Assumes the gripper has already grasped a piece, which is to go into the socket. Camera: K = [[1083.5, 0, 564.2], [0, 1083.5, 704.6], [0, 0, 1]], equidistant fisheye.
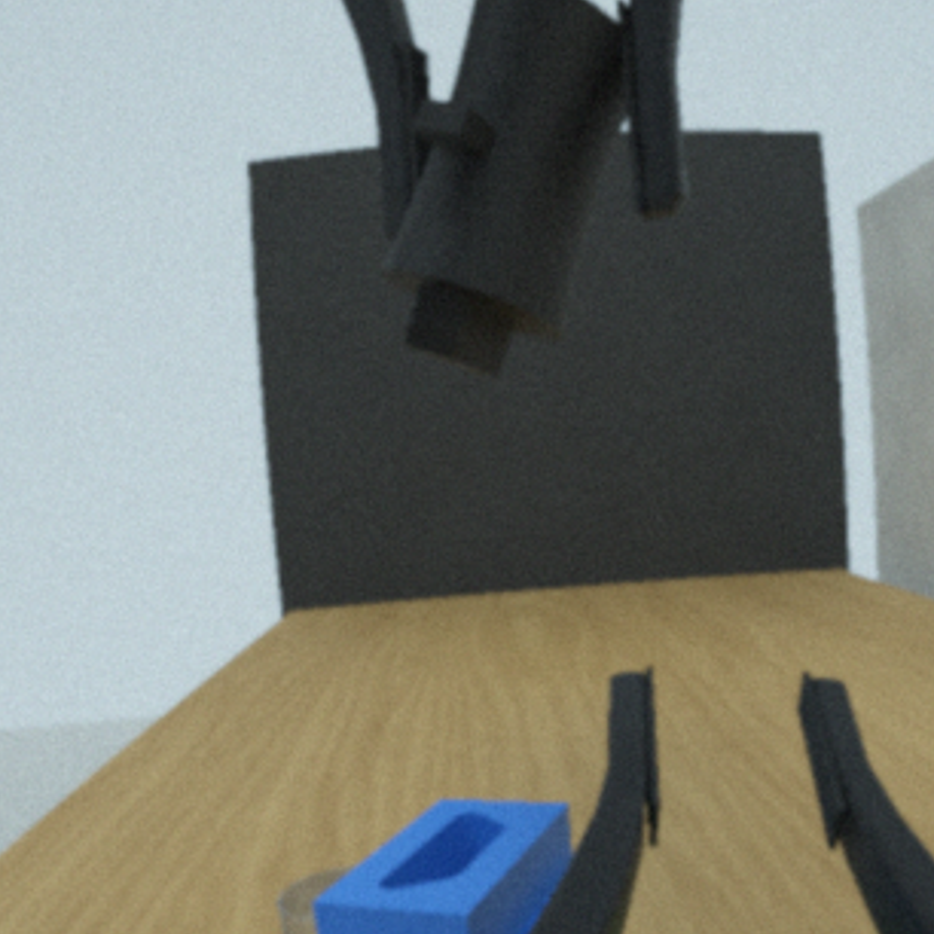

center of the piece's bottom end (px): (459, 364)
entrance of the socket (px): (452, 848)
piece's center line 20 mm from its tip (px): (507, 207)
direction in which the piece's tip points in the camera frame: [-0.29, 0.93, 0.22]
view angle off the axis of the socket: 70 deg
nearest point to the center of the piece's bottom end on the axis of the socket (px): (408, 356)
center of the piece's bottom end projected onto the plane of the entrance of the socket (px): (495, 805)
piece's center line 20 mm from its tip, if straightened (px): (448, 202)

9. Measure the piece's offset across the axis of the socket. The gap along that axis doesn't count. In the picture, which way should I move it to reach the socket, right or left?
left

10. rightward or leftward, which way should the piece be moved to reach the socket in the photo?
leftward

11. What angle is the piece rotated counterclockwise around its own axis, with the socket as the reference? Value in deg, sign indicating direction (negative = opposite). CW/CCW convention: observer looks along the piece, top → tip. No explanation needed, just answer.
0

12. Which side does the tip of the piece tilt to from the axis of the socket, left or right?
left

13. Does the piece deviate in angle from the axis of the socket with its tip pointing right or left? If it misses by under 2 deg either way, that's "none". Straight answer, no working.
left

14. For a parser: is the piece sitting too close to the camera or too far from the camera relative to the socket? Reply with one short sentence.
It is too far from the camera.

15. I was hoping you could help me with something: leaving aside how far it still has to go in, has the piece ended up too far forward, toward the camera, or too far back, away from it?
back
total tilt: 21 deg
